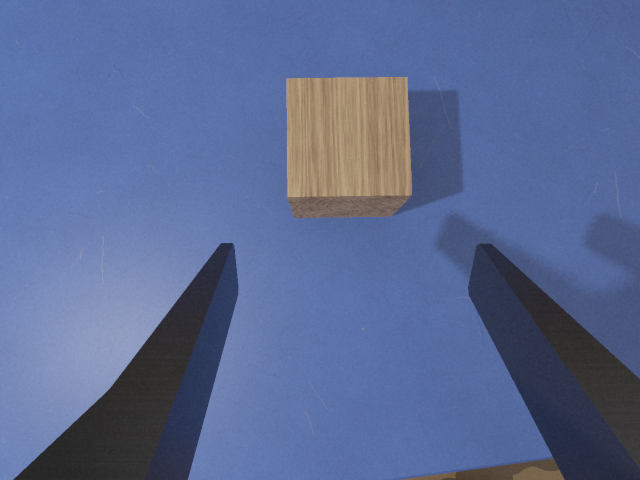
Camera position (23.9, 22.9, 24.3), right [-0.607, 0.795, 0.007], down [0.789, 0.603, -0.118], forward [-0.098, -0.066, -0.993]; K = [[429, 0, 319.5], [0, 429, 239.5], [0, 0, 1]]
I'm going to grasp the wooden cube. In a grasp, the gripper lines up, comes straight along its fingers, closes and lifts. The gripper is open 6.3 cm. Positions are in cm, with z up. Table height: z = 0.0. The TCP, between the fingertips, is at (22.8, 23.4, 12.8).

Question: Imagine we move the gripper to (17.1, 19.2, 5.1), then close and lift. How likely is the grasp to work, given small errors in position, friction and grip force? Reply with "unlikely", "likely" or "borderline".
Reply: borderline
